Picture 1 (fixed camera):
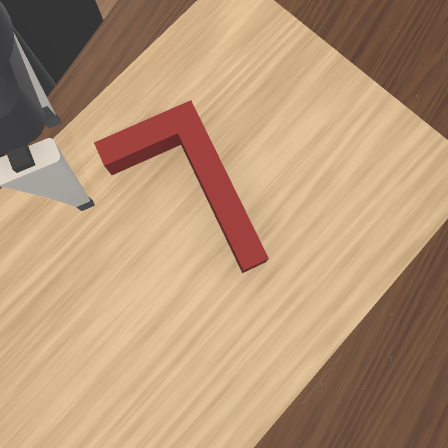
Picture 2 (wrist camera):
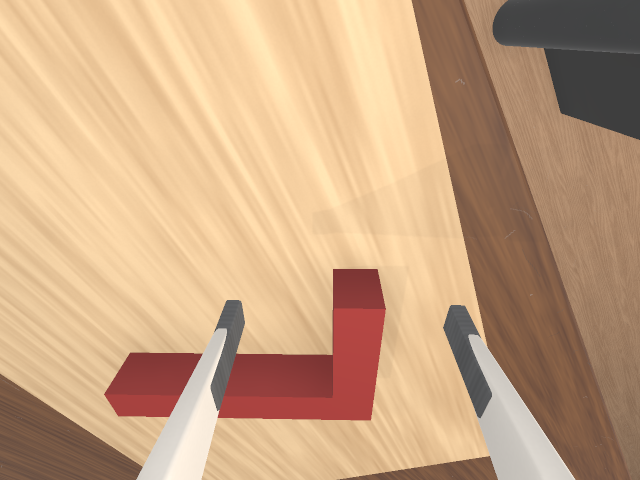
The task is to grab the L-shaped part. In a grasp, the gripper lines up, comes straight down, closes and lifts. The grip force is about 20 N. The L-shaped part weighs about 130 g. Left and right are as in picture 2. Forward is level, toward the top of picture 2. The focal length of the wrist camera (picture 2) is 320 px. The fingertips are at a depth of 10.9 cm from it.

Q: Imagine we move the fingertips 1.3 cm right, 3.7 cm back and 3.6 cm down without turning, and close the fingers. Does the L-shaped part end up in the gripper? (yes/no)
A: yes

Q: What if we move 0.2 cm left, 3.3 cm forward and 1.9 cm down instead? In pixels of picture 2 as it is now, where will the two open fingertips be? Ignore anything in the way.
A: [238, 201] and [443, 205]

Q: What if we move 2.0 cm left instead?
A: [185, 310] and [386, 315]

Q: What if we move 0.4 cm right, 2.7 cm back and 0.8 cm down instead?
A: [266, 344] and [435, 348]

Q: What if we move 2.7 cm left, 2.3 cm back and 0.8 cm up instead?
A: [172, 371] and [362, 376]

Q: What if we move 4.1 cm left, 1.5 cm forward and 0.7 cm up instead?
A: [97, 292] and [325, 297]

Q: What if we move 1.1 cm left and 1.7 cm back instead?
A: [220, 343] and [406, 348]

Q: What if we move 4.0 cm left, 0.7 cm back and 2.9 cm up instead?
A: [81, 403] and [326, 410]
